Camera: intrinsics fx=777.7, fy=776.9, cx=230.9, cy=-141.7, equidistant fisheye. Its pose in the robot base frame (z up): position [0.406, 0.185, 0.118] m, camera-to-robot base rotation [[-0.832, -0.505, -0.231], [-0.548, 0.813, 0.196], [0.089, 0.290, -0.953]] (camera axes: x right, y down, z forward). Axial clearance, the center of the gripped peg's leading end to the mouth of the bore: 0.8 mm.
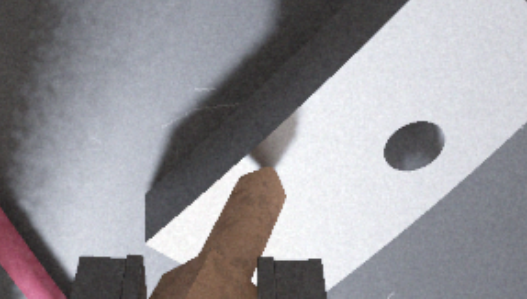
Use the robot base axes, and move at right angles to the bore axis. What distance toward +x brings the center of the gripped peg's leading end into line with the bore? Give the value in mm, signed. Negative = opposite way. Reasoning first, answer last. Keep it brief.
Move to the right ≈ 25.3 mm, along [-0.62, -0.78, 0.00]
Move away from the viewer ≈ 5.8 mm, along [-0.78, 0.62, 0.00]
x: 25.3 × -0.62 + 5.8 × -0.78 = -20.2 mm
Answer: -20.2
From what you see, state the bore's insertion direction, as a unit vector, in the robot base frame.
[0.00, 0.00, -1.00]
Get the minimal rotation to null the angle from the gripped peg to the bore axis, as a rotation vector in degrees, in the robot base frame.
[13, -20, 0]
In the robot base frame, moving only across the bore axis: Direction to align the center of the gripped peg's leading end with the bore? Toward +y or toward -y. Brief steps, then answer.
Move to the right ≈ 25.3 mm, along [-0.62, -0.78, 0.00]
Move away from the viewer ≈ 5.8 mm, along [-0.78, 0.62, 0.00]
y: 25.3 × -0.78 + 5.8 × 0.62 = -16.1 mm
Answer: -y
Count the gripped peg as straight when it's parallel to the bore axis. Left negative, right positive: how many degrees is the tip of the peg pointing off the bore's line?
22°
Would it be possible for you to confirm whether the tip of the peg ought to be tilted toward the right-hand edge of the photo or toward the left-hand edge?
It ought to be tilted toward the left-hand edge.
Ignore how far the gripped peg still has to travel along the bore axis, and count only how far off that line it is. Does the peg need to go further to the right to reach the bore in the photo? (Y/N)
Y
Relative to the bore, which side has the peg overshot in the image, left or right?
Left
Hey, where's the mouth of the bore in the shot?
[414, 146]
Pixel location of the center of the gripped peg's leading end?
[269, 173]
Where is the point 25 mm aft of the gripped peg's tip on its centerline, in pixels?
[221, 273]
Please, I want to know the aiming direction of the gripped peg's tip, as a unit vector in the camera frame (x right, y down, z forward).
[0.32, -0.28, 0.91]
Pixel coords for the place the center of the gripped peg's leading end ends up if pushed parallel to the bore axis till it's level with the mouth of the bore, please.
[268, 170]
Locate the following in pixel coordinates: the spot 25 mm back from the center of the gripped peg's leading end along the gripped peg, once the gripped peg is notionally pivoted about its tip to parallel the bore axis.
[291, 278]
